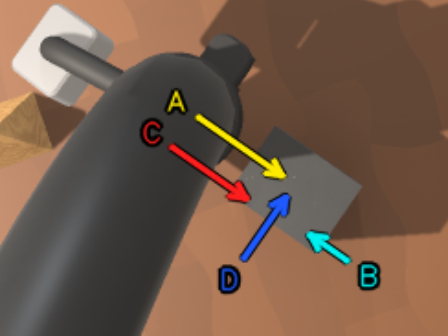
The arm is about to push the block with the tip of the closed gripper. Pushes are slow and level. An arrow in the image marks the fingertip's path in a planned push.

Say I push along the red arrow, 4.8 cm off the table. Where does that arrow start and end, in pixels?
From [171, 146] to [246, 198]

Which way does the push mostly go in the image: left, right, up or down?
right

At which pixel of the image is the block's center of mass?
[294, 186]

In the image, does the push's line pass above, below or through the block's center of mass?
Below it

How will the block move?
It slides, and turns counterclockwise by about 10° (seen from above).
